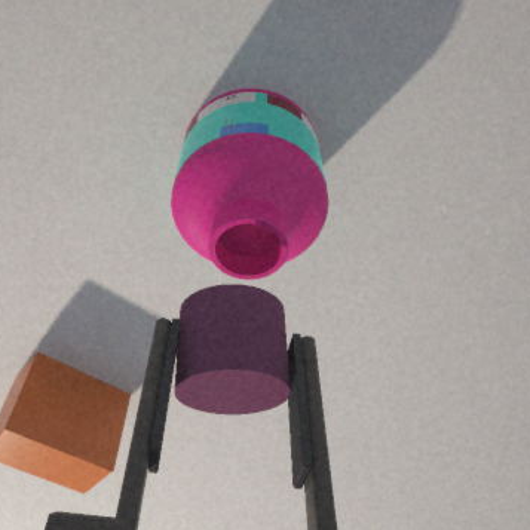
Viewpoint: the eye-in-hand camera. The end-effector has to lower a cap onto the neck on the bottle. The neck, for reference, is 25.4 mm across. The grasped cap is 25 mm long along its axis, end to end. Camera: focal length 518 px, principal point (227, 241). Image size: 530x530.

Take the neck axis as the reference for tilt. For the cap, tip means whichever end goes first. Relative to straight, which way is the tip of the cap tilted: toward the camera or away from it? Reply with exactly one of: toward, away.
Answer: toward
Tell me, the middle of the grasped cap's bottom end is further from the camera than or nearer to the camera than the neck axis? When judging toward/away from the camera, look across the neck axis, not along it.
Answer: further
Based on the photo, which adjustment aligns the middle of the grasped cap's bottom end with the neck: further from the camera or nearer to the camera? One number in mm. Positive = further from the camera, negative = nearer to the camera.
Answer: -7.2
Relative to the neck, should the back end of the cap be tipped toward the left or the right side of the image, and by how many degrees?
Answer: Toward the left side, 2 degrees
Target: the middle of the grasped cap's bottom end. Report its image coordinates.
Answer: (232, 312)
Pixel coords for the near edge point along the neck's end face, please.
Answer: (249, 218)
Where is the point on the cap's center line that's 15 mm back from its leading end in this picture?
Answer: (232, 360)
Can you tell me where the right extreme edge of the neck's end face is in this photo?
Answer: (287, 252)
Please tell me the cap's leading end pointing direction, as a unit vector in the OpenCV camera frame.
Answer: [0.00, -0.79, 0.62]
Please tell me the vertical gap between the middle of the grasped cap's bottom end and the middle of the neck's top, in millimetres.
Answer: 19.9
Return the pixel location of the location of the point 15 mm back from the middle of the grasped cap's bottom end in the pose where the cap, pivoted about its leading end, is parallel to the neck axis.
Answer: (230, 352)
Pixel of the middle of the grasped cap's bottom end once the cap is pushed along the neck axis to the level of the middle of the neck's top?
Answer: (234, 267)
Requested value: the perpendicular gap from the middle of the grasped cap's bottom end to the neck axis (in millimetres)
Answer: 8.4
